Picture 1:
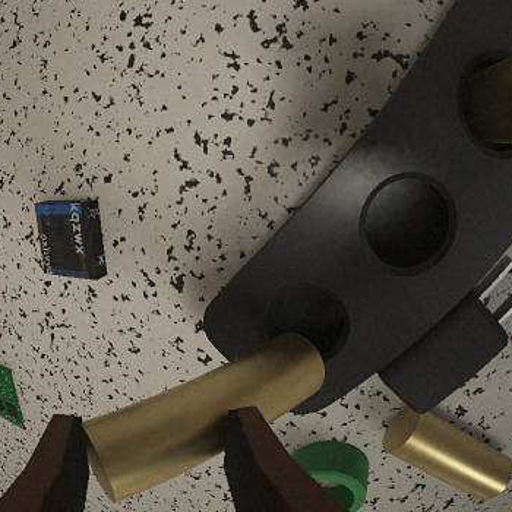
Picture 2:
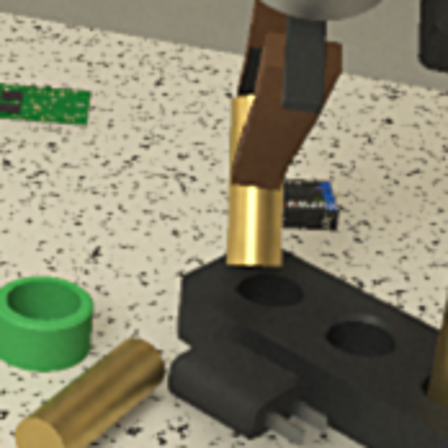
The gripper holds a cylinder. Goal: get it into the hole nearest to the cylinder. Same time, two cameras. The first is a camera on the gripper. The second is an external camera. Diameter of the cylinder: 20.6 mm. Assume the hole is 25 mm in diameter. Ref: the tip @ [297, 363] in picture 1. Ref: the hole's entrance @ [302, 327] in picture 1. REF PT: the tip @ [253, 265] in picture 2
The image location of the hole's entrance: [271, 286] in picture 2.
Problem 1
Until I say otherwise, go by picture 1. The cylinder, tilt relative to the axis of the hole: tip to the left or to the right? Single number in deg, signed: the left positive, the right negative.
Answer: -31

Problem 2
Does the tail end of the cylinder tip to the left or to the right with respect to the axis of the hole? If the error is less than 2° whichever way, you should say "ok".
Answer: Left

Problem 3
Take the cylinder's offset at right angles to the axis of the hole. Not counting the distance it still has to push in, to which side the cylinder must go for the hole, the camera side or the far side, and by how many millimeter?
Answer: To the camera side, 8 mm.

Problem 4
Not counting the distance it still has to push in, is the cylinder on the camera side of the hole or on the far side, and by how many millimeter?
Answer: On the far side, 8 mm.

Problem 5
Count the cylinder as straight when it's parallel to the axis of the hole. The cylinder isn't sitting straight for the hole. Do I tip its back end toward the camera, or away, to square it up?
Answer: Toward

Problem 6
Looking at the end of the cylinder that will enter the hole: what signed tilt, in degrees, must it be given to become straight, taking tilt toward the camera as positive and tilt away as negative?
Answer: -9°
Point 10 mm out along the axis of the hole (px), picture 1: [297, 343]
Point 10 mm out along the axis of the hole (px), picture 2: [274, 263]
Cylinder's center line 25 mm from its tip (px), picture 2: [255, 198]
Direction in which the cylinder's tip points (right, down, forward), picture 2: [-0.03, 1.00, -0.05]
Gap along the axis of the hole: 9 mm
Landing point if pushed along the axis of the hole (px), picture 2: [251, 285]
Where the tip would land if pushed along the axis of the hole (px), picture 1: [301, 349]

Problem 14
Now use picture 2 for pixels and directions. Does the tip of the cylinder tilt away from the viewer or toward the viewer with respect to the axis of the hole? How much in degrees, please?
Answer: Toward, 32°

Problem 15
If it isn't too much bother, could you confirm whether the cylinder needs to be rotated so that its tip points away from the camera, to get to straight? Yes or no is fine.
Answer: Yes

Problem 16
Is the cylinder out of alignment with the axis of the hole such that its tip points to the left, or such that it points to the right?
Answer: Right
